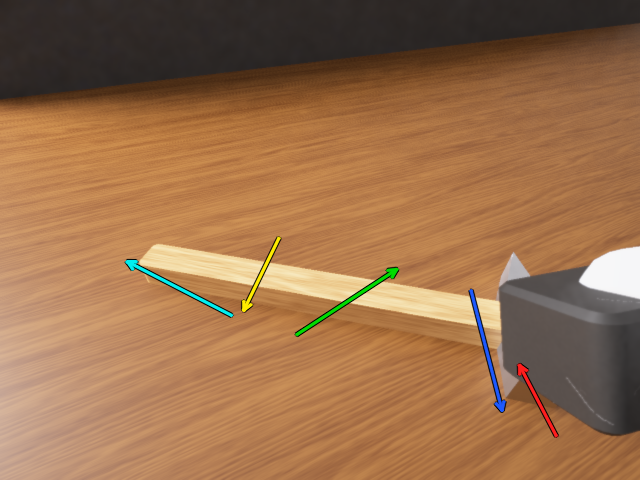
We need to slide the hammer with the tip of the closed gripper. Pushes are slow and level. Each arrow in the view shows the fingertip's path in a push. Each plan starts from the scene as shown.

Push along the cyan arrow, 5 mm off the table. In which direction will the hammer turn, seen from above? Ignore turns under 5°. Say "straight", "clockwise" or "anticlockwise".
straight

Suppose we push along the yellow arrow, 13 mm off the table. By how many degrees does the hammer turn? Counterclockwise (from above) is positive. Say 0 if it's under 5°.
16

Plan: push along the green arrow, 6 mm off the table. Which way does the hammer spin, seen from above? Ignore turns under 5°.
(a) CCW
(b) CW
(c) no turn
b
